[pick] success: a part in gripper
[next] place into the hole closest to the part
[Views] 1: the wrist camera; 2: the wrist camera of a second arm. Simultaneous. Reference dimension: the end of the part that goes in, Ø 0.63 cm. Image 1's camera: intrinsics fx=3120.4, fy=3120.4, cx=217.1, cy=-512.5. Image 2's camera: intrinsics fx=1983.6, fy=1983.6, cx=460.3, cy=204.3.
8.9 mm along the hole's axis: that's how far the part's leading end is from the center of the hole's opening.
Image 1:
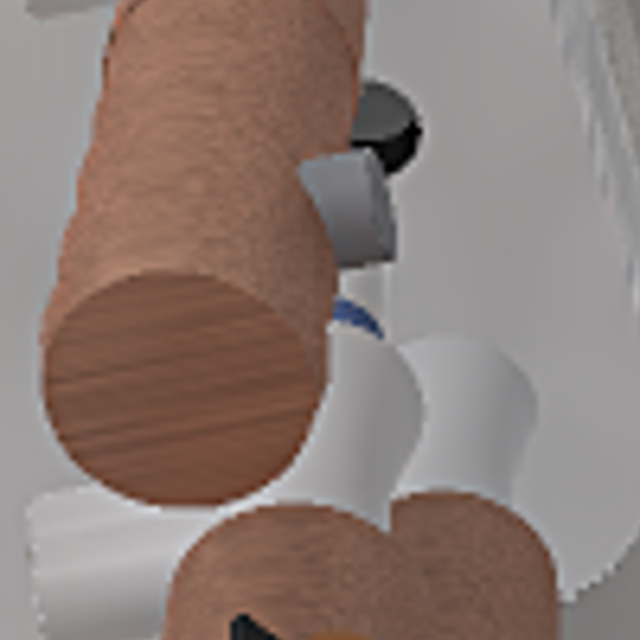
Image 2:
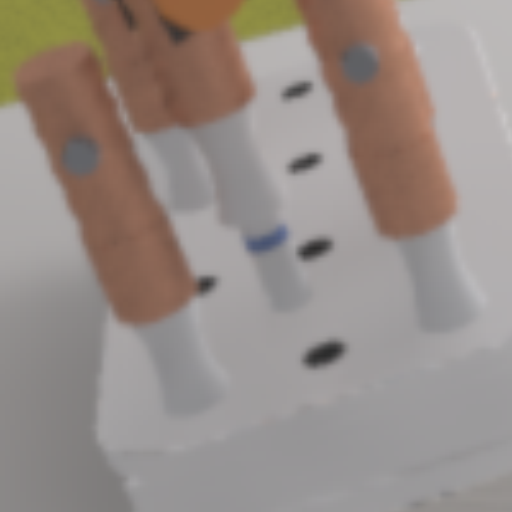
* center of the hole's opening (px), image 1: (364, 130)
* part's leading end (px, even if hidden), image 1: (335, 244)
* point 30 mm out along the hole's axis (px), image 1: (338, 433)
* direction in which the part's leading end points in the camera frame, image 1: [0.09, -0.30, 0.95]
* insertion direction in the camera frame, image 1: [0.09, -0.30, 0.95]
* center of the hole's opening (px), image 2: (324, 354)
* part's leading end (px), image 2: (291, 301)
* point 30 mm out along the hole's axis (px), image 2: (254, 176)
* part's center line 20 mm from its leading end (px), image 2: (244, 182)
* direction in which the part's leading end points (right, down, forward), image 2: [0.29, 0.85, 0.44]
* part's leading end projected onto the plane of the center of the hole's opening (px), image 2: (311, 352)
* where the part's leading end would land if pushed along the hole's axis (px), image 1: (343, 163)
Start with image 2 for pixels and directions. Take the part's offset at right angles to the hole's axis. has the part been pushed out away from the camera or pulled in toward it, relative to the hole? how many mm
pushed out away from the camera, 2.0 mm
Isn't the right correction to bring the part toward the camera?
Yes
